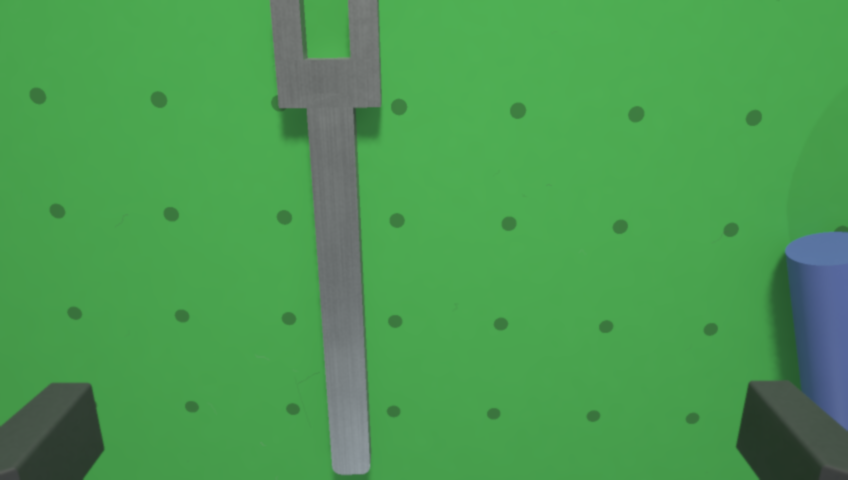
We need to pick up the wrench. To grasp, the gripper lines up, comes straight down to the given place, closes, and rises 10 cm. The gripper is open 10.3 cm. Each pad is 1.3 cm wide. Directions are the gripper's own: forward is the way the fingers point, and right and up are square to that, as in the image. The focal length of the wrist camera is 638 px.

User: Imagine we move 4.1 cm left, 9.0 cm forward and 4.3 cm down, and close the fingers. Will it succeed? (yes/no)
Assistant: no

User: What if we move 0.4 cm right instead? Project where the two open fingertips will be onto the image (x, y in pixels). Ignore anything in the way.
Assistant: [123, 417] and [766, 415]

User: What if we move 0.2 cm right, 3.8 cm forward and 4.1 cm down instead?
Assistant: [212, 466] and [644, 464]
